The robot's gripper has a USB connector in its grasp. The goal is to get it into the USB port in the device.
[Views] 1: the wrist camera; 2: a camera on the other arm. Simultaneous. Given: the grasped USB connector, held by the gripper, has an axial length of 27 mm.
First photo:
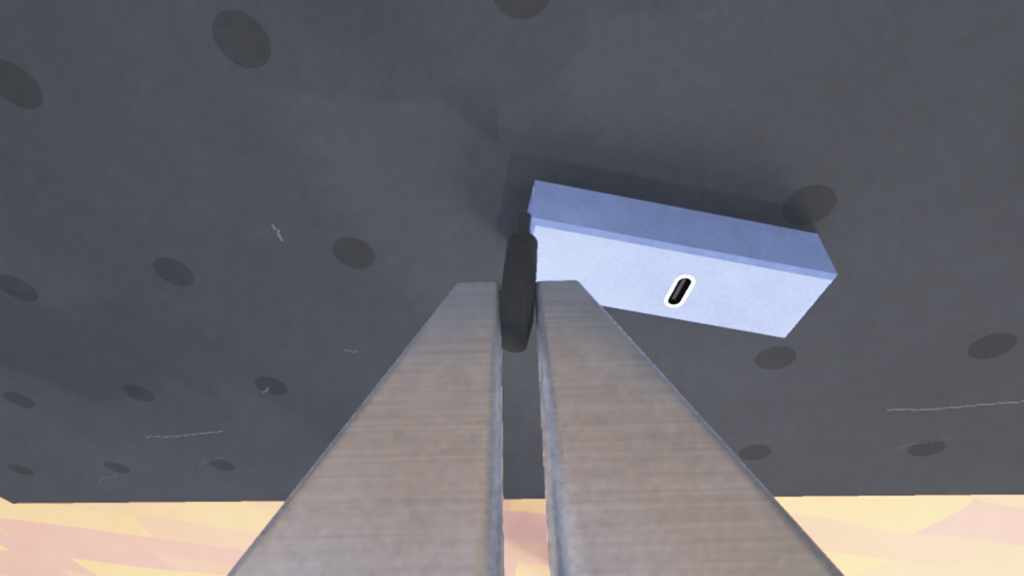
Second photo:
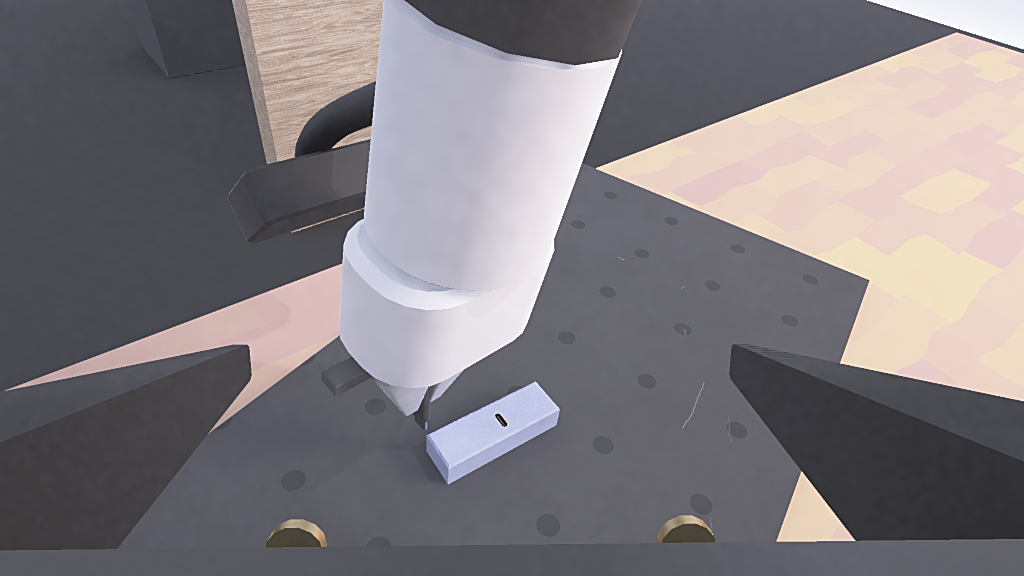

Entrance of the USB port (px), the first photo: (679, 291)
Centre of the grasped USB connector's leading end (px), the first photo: (524, 228)
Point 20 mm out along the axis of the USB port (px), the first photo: (693, 363)
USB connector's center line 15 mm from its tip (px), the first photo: (519, 283)
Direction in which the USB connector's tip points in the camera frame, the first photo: [0.08, -0.70, 0.71]
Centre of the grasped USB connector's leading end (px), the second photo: (420, 424)
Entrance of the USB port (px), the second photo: (501, 420)
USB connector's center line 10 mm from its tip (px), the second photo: (420, 411)
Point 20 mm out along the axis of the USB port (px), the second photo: (504, 395)
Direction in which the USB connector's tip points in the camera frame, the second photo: [-0.08, 0.74, 0.66]
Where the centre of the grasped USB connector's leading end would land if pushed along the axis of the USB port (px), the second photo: (421, 431)
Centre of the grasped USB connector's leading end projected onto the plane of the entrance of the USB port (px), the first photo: (526, 209)
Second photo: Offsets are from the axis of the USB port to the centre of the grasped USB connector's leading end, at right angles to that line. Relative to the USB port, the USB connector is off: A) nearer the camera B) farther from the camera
A
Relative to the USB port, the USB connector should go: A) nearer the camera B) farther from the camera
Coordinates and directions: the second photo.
B
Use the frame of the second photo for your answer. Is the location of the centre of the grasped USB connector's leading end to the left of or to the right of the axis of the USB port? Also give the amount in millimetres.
39.2 mm left
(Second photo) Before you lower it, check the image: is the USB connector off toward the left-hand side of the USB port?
Yes
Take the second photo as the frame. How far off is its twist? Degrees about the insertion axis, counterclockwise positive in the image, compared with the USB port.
+10
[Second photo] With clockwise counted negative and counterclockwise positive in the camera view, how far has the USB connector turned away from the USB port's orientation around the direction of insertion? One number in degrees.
+10°
